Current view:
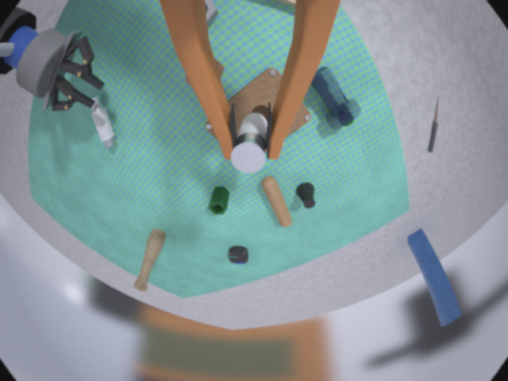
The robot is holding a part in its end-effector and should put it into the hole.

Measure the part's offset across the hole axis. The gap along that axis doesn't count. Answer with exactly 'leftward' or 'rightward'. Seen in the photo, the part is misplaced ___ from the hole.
leftward
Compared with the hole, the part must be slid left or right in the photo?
Right
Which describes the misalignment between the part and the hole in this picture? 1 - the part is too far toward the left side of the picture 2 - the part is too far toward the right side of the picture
1
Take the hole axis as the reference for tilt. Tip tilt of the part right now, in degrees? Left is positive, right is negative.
-4°
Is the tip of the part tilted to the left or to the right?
The tip is tilted to the right.
